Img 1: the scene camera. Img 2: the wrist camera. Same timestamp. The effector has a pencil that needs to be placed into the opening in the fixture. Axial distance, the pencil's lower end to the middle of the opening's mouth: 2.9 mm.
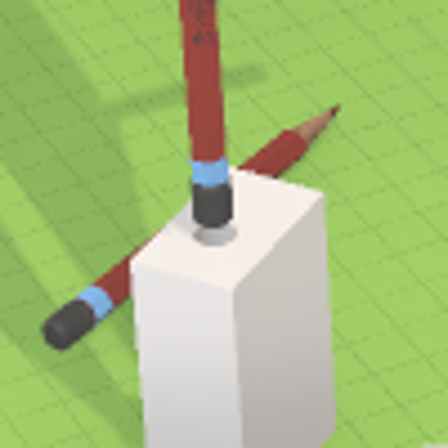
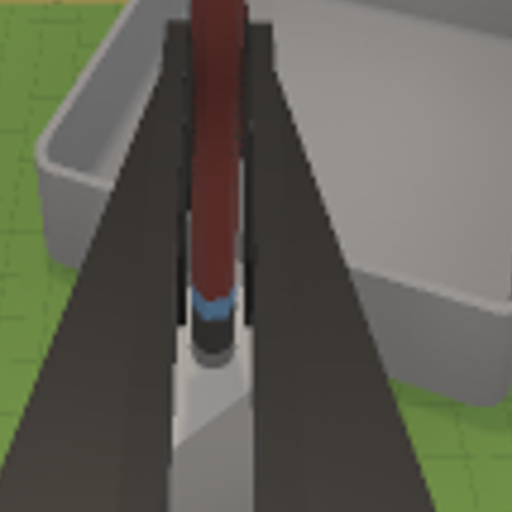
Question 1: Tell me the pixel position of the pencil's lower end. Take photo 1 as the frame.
[213, 220]

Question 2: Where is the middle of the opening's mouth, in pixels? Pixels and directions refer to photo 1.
[215, 234]

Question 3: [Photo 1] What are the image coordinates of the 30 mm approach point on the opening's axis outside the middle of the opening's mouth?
[204, 95]

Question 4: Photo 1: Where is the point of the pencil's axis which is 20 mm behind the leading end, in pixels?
[207, 128]

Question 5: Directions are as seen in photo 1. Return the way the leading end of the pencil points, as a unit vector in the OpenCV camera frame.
[0.01, 0.82, 0.57]

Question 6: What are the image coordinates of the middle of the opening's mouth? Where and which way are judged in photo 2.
[212, 346]

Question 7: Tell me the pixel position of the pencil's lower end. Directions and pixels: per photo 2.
[213, 336]

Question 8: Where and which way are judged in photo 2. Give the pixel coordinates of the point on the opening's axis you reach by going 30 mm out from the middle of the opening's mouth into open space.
[214, 232]

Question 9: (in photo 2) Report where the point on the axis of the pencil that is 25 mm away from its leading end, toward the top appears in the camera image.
[214, 241]

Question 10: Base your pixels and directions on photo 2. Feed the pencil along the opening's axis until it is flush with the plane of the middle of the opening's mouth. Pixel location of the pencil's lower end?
[213, 347]

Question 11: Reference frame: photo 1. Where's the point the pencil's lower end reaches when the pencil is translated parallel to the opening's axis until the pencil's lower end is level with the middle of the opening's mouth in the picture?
[214, 234]
